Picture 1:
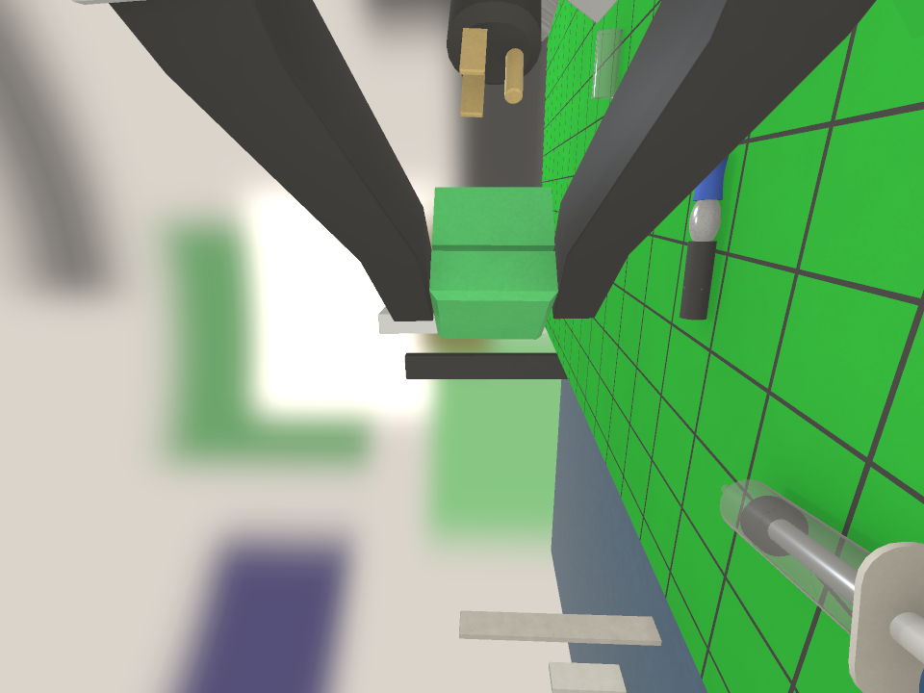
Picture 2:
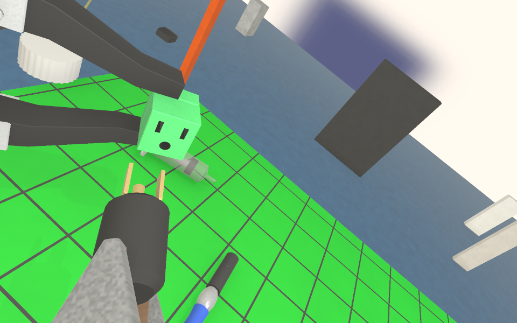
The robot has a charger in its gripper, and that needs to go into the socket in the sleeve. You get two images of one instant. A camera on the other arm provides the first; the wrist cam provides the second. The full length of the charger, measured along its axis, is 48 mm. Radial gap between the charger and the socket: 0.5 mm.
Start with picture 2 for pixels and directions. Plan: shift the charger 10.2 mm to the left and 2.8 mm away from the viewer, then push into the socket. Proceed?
Not yet. That move goes the wrong way. Swing the charger's back end 2° to the right, pivoting on its tip. Shift the charger 10.2 mm to the right and 2.8 mm away from the viewer. Then push it straight in.
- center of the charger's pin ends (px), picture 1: [491, 96]
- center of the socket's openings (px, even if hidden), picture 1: [490, 219]
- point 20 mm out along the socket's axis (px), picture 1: [490, 159]
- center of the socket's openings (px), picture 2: [168, 137]
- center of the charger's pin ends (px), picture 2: [142, 178]
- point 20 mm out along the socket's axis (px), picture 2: [167, 165]
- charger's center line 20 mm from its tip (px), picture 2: [136, 218]
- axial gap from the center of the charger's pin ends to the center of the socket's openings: 30.9 mm
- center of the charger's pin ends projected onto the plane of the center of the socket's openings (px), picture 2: [147, 131]
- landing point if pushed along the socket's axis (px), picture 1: [491, 191]
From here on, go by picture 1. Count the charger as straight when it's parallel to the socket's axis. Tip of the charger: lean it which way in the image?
Right
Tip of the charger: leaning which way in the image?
Left
